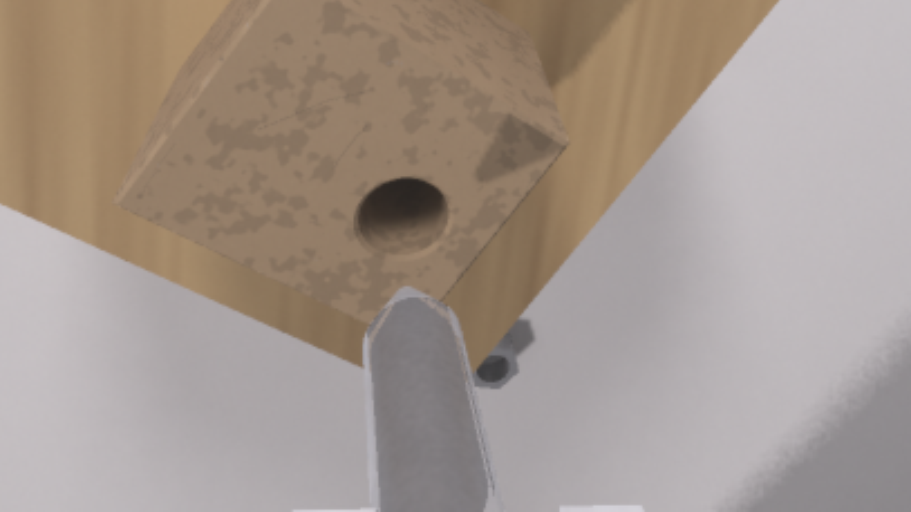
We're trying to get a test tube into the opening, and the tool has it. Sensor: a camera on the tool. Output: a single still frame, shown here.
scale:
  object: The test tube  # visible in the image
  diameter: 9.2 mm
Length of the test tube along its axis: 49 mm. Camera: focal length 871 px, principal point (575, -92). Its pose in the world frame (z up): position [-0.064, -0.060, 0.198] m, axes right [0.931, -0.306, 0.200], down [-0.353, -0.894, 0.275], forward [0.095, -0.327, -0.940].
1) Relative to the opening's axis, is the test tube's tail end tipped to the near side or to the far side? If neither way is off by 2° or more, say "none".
Near side
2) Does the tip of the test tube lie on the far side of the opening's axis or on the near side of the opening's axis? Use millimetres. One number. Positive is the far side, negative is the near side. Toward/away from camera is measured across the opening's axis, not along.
2
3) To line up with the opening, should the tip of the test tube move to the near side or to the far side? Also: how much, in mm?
2 mm to the near side
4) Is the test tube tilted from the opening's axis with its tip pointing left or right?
Left
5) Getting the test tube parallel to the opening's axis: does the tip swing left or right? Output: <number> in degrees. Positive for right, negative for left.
4
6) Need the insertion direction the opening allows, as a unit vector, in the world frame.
[0.00, 0.00, -1.00]
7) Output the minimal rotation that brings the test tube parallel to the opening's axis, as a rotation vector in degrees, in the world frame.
[8, -7, 0]
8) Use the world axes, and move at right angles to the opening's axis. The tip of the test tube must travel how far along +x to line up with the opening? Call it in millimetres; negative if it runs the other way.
1
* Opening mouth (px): (404, 219)
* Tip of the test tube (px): (406, 296)
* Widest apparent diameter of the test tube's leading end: 23 px
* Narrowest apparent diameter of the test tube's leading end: 20 px
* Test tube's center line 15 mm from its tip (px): (419, 389)
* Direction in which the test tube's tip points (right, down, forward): [-0.26, -0.10, 0.96]
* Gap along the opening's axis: 11 mm
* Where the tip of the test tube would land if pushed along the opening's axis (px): (404, 231)
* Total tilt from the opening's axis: 11°
